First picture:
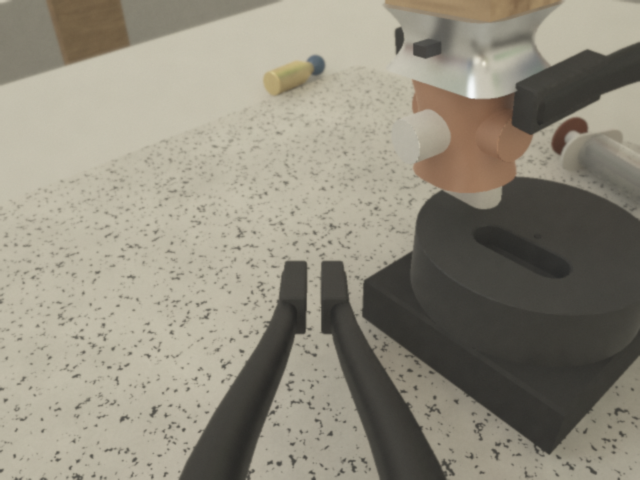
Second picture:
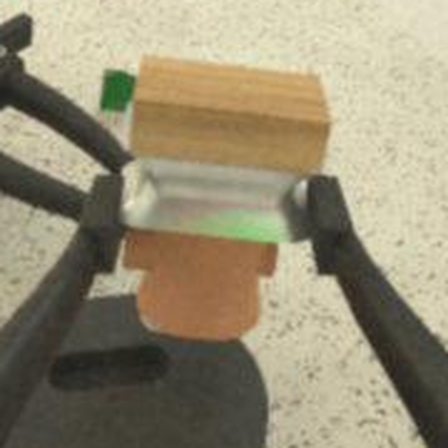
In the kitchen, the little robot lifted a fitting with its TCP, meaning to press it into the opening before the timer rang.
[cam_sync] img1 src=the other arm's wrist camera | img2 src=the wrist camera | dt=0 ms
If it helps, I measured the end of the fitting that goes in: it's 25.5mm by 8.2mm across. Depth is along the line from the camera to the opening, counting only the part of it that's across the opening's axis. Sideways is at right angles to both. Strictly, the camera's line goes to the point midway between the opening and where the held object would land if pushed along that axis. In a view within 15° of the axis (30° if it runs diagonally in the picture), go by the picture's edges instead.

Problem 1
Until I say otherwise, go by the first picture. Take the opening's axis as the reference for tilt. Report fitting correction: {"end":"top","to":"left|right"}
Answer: {"end":"top","to":"right"}
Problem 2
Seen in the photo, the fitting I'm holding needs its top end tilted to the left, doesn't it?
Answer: No
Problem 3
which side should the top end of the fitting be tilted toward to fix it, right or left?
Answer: right
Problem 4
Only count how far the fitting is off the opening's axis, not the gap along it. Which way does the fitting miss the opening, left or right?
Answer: left
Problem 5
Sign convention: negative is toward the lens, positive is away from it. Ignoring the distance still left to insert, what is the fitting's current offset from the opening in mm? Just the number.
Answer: 9.1
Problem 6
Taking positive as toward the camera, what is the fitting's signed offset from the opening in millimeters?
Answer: -9.1 mm
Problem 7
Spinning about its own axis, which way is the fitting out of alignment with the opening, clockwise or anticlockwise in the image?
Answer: It's out clockwise.
